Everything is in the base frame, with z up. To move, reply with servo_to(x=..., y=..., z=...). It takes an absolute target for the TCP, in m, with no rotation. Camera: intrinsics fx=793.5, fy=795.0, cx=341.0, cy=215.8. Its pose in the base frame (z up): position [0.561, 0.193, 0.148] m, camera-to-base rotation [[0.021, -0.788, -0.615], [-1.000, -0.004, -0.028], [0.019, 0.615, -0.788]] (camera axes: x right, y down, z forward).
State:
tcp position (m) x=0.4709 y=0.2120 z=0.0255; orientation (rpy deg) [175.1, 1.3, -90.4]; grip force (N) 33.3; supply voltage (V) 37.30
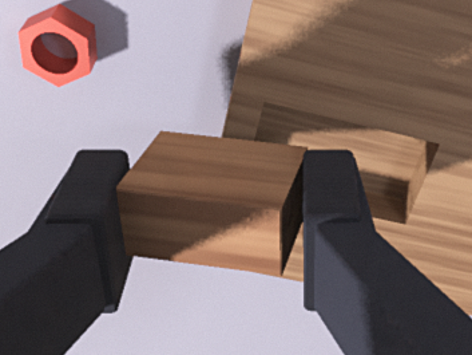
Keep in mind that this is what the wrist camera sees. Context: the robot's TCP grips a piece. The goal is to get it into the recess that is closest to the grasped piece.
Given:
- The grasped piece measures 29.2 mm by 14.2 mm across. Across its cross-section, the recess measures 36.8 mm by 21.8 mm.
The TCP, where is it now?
x=0.4709 y=0.2120 z=0.0255
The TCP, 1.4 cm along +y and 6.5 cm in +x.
servo_to(x=0.5359, y=0.2260, z=0.0255)
